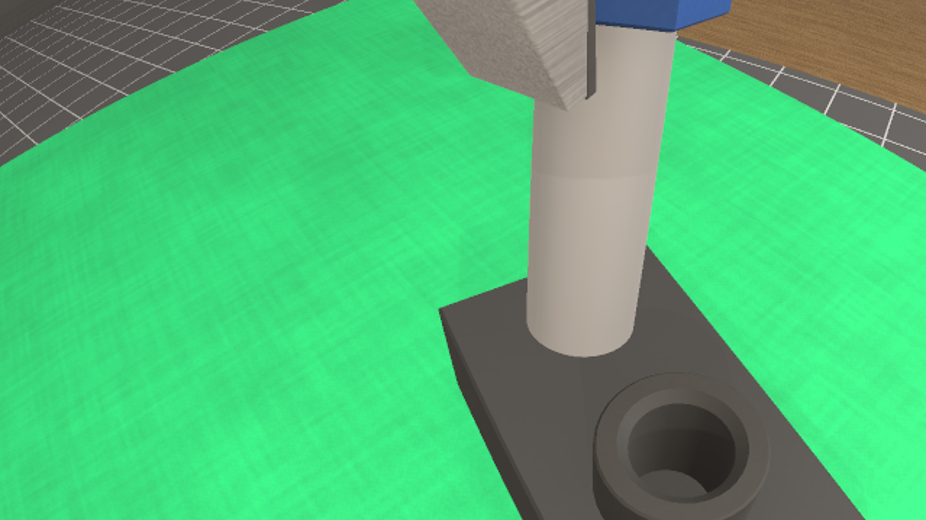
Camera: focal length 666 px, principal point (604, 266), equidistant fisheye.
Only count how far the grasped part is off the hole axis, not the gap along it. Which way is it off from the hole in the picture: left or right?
Left

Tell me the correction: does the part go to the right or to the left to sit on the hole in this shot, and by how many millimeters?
To the right, 15.9 millimeters

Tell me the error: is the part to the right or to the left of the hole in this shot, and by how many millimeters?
To the left, 15.9 millimeters

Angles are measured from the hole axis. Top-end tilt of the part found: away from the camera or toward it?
The top end is tilted 10° away from the camera.

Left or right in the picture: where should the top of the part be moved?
Left

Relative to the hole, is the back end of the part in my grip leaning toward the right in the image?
Yes

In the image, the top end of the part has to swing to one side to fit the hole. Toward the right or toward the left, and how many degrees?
Toward the left, 3°

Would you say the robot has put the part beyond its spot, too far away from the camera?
Yes

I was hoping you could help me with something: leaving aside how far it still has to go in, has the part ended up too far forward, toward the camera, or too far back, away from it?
back
